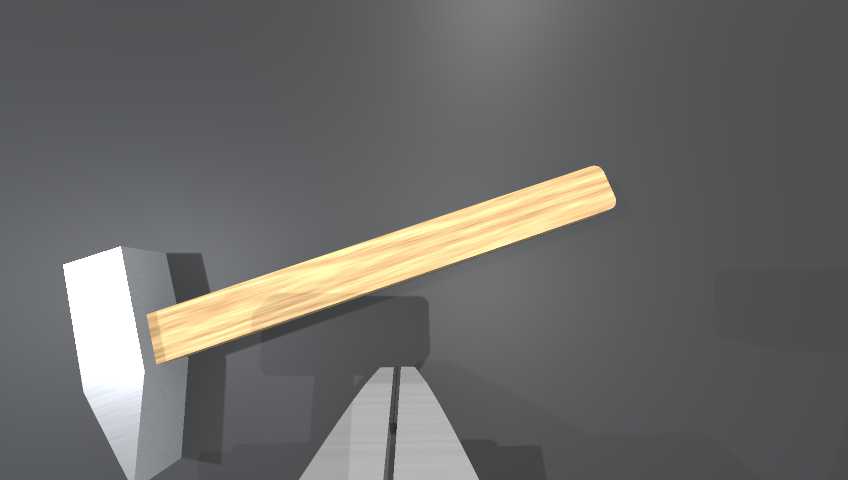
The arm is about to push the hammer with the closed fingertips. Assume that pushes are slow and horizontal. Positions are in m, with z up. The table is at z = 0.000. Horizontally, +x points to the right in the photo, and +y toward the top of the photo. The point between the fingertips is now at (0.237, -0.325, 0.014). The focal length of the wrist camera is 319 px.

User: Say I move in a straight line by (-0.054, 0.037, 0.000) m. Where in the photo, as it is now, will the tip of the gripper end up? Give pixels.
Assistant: (268, 276)

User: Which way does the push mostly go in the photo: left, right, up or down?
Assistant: left

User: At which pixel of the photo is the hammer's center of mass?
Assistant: (169, 328)

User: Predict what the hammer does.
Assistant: It slides, and turns counterclockwise by about 20° (seen from above).
